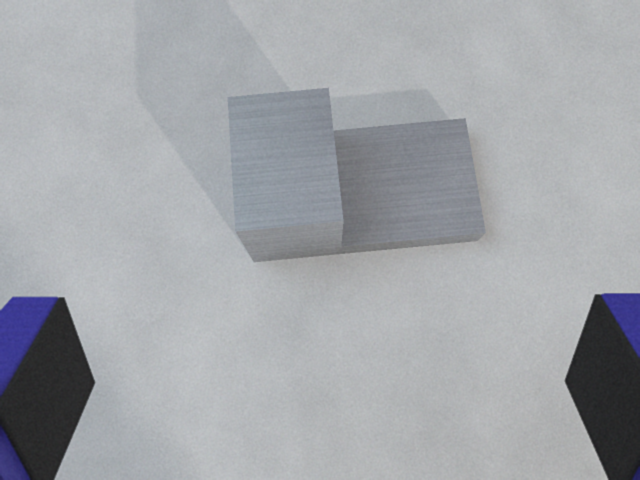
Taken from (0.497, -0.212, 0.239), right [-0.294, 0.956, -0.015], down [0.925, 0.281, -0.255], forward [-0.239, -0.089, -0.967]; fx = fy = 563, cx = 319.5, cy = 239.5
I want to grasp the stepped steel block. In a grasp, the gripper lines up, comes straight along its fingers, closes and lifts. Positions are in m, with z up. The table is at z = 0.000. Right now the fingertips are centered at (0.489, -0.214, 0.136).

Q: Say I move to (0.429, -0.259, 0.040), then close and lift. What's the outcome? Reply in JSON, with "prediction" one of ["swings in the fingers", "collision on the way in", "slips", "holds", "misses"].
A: {"prediction": "holds"}

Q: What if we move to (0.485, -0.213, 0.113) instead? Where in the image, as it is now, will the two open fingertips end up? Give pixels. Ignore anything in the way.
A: (135, 332) and (541, 330)
